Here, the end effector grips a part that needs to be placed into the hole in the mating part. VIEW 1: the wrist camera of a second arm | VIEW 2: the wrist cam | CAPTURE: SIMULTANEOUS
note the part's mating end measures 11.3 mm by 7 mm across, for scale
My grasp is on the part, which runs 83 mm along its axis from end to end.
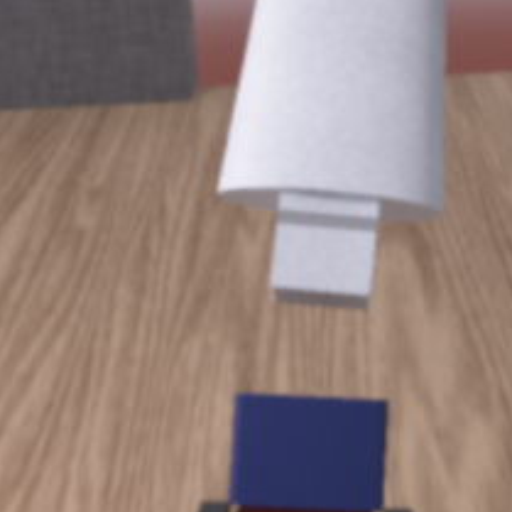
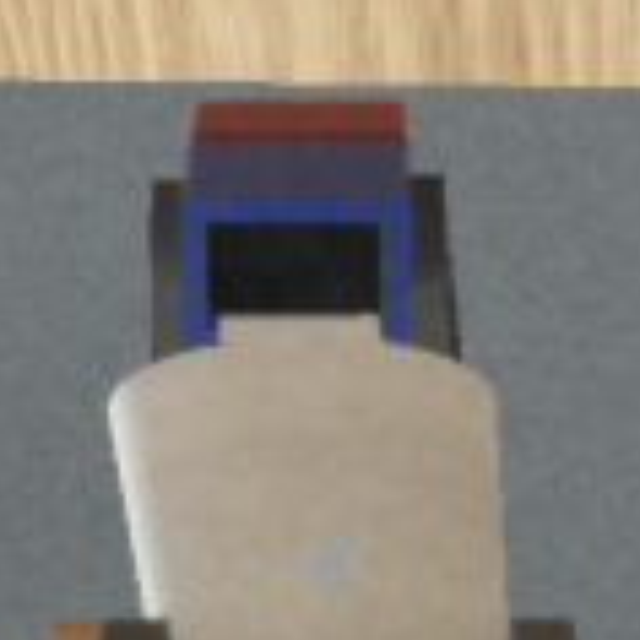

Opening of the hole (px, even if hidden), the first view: (313, 399)
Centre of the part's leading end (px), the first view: (320, 299)
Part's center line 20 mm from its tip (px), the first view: (337, 136)
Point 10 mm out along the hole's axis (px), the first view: (317, 314)
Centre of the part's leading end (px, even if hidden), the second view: (297, 361)
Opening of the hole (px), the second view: (295, 277)
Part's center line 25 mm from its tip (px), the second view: (309, 464)
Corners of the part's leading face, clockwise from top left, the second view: (222, 317), (372, 316), (372, 404), (223, 406)
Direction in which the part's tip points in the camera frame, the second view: [-0.06, -0.24, 0.97]
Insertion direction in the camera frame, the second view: [-0.01, -0.37, 0.93]
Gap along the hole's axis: 11.5 mm
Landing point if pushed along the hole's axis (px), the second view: (300, 300)
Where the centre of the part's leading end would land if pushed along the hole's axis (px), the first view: (315, 398)
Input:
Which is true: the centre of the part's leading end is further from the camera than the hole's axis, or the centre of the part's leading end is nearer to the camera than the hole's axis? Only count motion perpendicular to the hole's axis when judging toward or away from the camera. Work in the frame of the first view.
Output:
Nearer
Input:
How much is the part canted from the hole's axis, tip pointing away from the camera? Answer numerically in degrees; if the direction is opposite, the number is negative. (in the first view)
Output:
-8
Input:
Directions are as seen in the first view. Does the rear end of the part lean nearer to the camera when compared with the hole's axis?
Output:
No
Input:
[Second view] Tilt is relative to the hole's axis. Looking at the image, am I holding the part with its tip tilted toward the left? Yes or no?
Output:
Yes
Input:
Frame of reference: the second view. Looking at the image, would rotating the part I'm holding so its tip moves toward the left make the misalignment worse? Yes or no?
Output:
Yes
